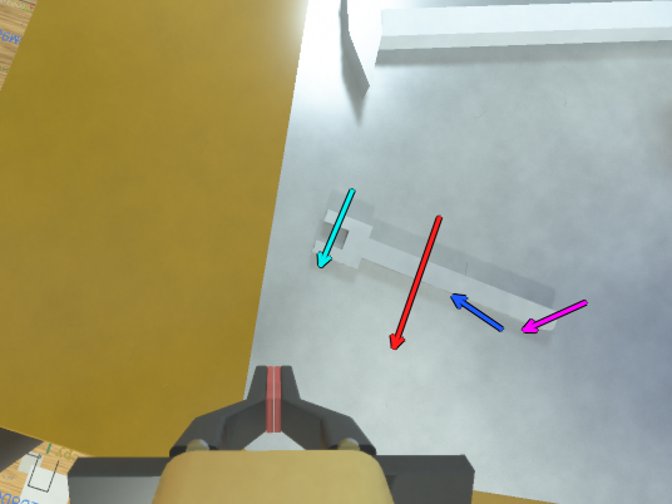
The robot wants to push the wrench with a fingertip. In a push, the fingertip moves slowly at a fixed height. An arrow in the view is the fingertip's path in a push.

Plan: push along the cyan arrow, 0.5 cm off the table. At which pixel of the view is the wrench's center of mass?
(424, 271)

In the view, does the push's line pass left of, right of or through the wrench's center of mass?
Left of it

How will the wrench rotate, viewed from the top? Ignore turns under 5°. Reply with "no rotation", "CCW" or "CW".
CCW
